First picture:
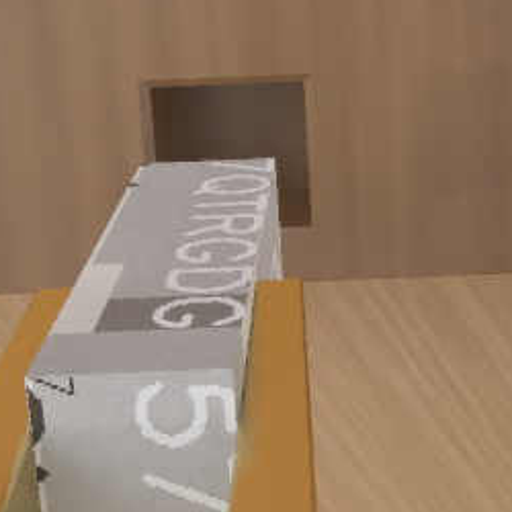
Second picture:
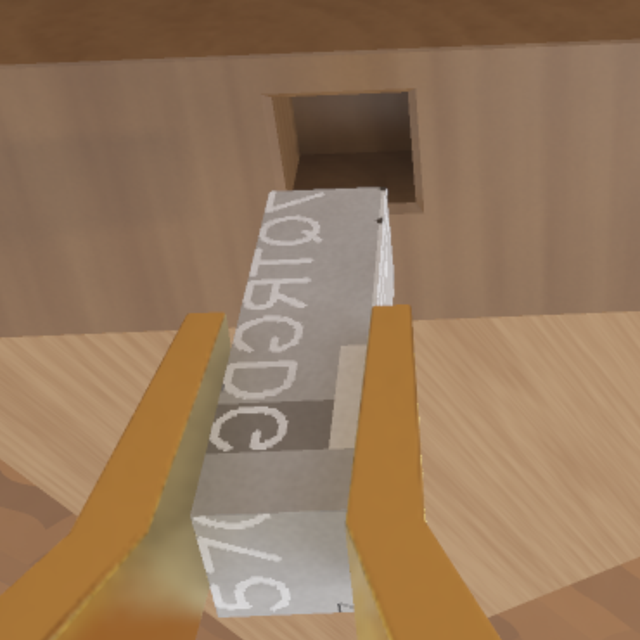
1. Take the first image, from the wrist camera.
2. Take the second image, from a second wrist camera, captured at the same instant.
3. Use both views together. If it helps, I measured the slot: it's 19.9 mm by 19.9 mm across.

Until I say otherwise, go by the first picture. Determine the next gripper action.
It's lined up and straight, so slide it straight in.
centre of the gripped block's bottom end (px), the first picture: [213, 223]
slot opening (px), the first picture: [230, 160]
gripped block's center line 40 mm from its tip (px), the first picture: [157, 401]
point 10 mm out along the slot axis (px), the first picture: [222, 186]
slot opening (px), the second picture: [345, 156]
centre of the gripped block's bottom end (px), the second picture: [333, 235]
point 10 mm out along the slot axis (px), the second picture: [340, 194]
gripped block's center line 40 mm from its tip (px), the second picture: [298, 481]
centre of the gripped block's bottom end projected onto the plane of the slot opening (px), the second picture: [345, 151]
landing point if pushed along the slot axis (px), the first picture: [230, 167]
